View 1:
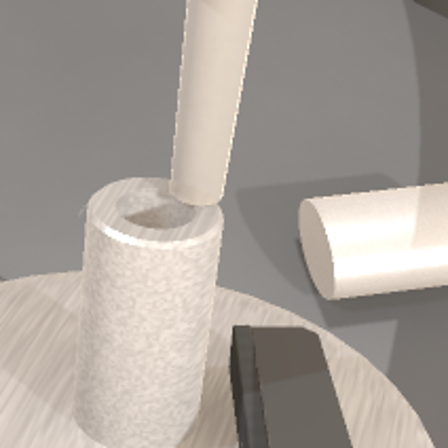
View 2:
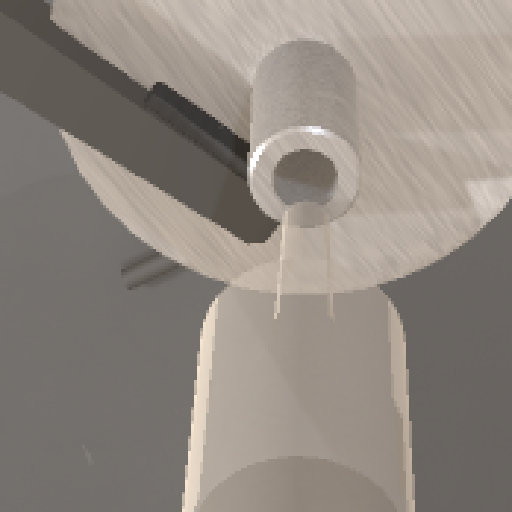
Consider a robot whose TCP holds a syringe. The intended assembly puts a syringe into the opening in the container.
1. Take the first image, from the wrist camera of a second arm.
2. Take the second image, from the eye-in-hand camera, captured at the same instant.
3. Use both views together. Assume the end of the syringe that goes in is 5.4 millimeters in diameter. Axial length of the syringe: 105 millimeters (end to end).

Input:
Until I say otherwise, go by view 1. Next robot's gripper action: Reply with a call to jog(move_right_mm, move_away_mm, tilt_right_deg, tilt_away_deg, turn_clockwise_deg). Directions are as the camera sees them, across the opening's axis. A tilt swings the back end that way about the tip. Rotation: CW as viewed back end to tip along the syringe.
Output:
jog(-3.1, -3.0, -1, 0, 0)
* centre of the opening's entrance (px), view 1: (155, 208)
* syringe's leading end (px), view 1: (196, 192)
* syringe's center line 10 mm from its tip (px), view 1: (211, 81)
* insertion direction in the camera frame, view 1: [-0.06, 0.88, 0.47]
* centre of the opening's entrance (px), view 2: (305, 179)
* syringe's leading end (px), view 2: (306, 220)
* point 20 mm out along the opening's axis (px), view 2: (305, 286)
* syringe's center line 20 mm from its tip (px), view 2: (303, 330)
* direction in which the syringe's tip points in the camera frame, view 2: [-0.02, -0.61, 0.80]
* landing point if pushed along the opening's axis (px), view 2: (306, 219)
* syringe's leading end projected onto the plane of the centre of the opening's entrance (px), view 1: (195, 194)
